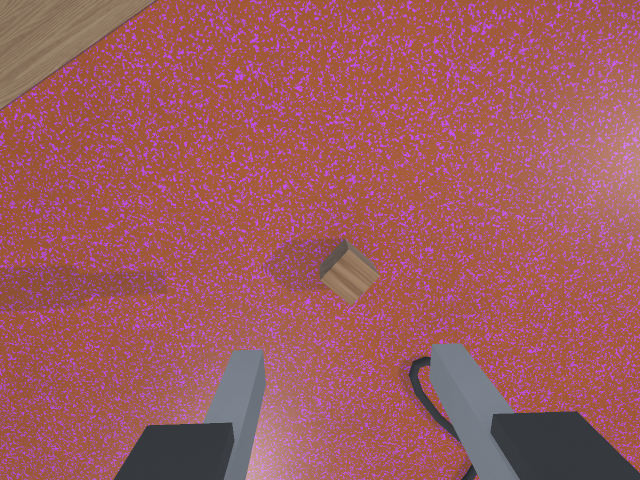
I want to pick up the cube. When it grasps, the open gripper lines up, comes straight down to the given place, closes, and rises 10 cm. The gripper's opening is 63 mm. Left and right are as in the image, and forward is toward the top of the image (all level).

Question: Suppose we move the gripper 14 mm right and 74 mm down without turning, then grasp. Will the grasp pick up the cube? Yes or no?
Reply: Yes

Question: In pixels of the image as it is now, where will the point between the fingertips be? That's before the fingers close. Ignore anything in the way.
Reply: (358, 284)
